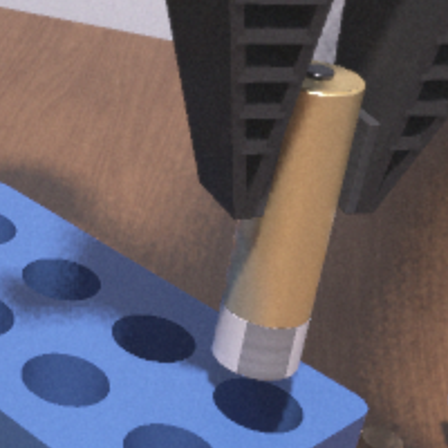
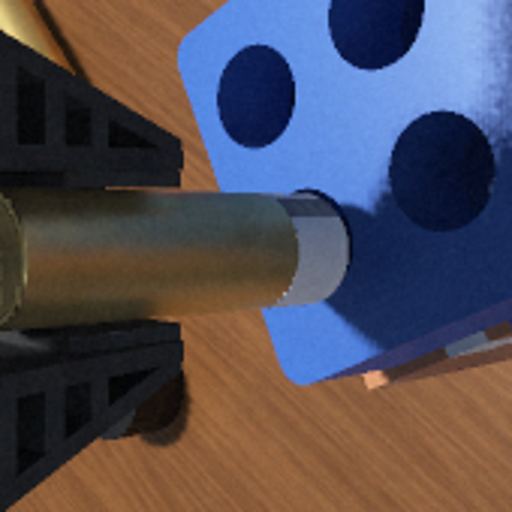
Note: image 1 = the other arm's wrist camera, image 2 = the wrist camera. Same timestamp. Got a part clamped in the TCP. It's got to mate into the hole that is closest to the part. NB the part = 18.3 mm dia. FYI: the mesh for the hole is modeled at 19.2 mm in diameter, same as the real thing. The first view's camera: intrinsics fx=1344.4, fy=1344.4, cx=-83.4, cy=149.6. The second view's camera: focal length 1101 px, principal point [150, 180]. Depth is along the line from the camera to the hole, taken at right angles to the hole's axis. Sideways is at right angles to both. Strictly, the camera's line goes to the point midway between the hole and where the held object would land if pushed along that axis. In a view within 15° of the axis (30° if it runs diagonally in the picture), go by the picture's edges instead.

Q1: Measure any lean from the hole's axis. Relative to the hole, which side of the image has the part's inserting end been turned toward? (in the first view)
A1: Right
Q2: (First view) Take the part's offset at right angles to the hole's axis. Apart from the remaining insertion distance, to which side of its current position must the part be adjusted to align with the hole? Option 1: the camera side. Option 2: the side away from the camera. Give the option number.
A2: 1
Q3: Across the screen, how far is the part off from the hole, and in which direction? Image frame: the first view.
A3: 3.2 mm to the left
